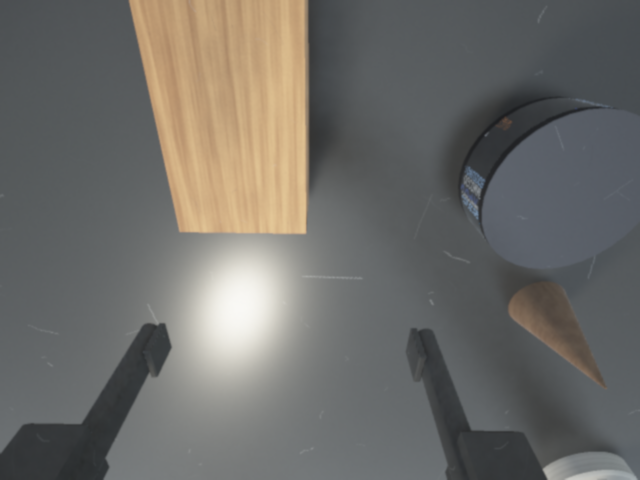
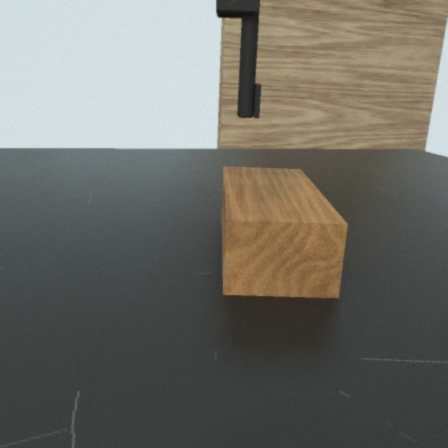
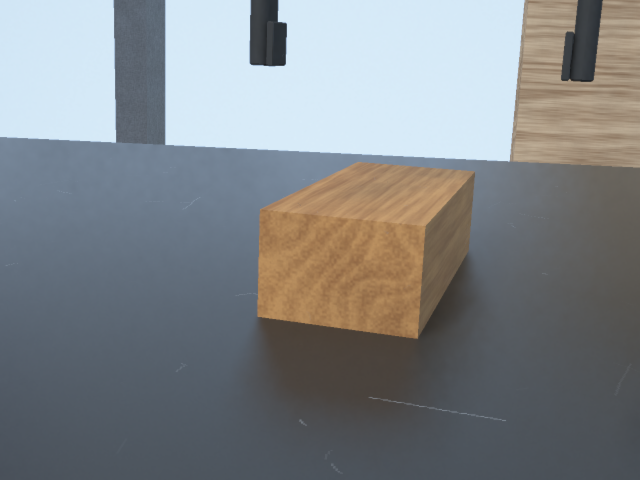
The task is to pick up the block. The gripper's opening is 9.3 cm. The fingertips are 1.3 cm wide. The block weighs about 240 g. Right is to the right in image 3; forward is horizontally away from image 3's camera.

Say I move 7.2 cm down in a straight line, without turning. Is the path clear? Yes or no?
Yes
